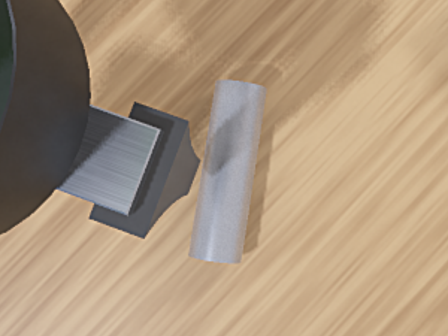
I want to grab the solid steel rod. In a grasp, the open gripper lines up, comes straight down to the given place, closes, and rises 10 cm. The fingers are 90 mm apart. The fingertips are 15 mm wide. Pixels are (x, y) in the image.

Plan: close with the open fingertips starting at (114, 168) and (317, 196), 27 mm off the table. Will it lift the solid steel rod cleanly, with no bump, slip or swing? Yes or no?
No
